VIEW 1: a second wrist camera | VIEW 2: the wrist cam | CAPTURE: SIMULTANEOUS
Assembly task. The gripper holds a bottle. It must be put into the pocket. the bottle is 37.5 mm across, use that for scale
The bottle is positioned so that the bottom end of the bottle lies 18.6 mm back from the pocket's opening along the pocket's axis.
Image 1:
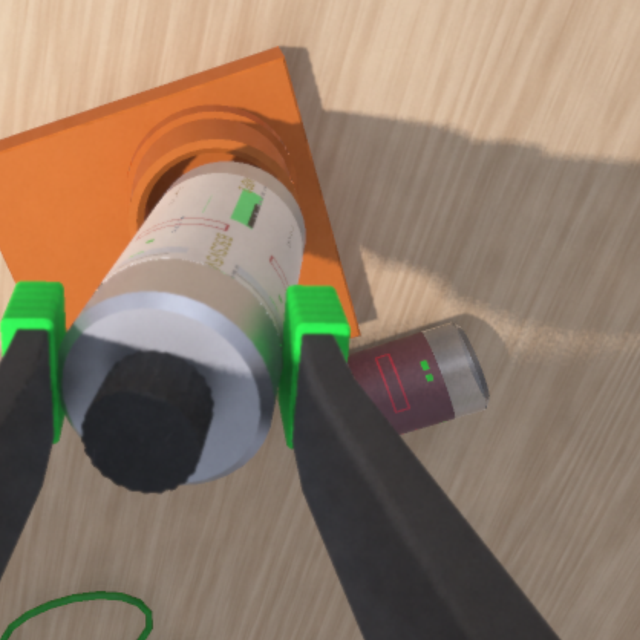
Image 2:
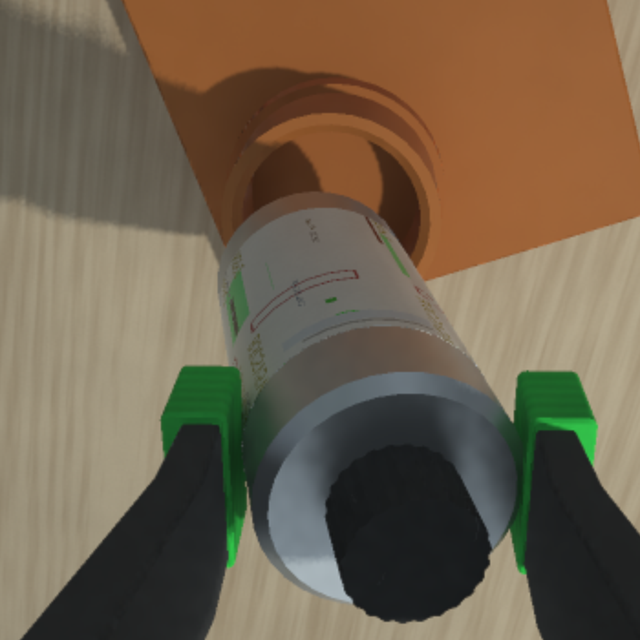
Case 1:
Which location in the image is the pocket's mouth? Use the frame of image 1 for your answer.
(214, 222)
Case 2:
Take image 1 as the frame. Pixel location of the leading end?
(230, 231)
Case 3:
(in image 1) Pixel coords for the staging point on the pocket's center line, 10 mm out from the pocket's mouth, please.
(215, 237)
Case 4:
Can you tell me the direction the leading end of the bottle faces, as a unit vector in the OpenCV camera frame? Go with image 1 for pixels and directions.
[0.25, -0.38, 0.89]
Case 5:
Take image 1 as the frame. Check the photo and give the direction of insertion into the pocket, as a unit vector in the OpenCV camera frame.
[0.04, -0.41, 0.91]
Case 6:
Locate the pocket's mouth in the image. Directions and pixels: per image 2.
(330, 222)
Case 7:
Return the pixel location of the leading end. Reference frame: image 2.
(310, 278)
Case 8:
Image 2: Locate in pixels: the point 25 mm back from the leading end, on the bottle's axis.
(331, 332)
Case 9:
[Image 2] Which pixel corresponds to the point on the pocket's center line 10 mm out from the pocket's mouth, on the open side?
(328, 238)
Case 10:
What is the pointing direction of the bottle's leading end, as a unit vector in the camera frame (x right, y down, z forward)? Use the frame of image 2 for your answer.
[-0.18, -0.43, 0.89]
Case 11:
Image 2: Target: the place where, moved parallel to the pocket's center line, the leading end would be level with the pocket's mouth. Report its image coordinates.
(316, 246)
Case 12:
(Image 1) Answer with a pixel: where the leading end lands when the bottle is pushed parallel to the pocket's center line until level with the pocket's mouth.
(226, 204)
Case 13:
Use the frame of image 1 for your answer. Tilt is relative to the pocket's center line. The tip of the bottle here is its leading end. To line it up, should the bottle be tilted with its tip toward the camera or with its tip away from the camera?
Tilt it 3° with its tip toward the camera.
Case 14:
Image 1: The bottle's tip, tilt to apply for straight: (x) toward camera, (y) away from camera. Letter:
x
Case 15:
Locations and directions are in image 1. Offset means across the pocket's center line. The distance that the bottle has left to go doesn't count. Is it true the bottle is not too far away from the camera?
Yes
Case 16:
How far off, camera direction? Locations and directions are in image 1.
4.9 mm too close to the camera.
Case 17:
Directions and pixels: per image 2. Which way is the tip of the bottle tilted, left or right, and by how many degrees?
Left, 12 degrees
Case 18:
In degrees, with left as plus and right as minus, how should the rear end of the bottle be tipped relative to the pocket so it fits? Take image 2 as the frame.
+12°
